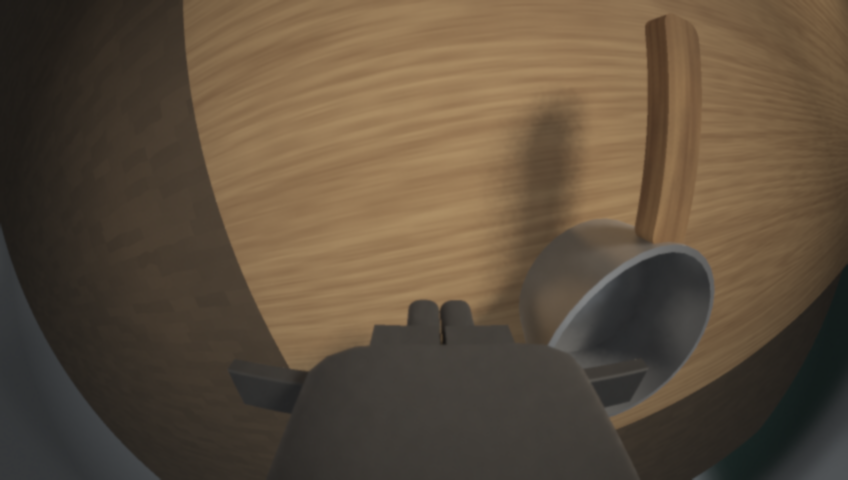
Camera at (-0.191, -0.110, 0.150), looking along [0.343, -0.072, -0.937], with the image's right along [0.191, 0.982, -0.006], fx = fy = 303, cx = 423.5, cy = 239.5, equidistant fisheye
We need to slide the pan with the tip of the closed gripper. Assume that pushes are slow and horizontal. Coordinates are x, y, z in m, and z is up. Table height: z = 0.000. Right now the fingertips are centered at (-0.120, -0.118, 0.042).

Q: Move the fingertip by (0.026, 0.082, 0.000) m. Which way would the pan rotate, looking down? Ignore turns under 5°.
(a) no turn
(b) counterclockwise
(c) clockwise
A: a
